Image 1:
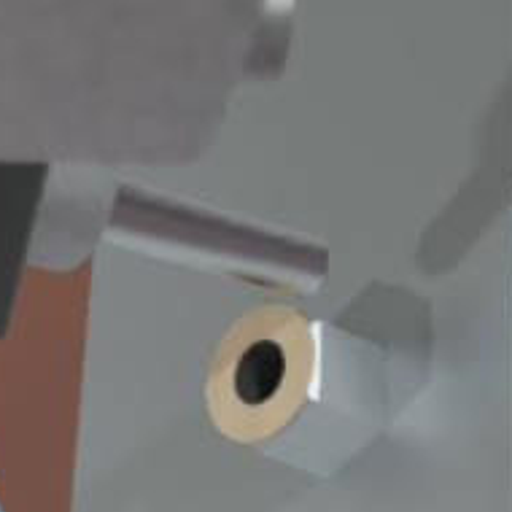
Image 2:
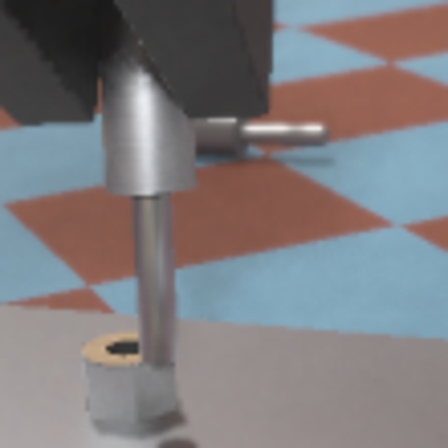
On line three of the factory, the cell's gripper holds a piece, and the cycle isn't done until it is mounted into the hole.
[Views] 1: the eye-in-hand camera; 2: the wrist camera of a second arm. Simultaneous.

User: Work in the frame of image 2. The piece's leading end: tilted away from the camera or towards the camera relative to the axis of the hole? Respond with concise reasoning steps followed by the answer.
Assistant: If it were straight, the piece would be seen about 68° from end-on
It's seen about 77° from end-on
Its rear end leans 77 - 68 = 9° away from the camera, so its leading end points towards the camera
Answer: towards
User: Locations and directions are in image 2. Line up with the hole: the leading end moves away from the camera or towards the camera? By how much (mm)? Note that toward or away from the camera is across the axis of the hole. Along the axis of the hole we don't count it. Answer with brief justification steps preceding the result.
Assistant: Image 2: leading end at x=159, y=366, hole at x=127, y=347
Image 1: leading end at x=316, y=269, hole at x=259, y=372
Let g be the gap along the axis, d the offset away from image 2's camera, and s the offset to the right in image 2
s ≈ 3.2 mm
In image 2 it looks -2.2 mm out along the axis: 0.93 g + 0.36 d = -2.2
In image 1 it looks -7.4 mm across the axis (down is positive): 0.8 d - 0.61 s = -7.4
Solving: g = 0.3 mm, d = -6.8 mm
Answer: 6.8 mm away
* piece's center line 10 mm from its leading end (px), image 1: x=185, y=231
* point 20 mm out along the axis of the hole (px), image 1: x=22, y=276
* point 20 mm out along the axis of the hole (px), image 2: x=110, y=162
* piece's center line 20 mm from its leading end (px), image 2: x=149, y=168
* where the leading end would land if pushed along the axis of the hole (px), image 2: x=160, y=369
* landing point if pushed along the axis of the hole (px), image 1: x=320, y=271
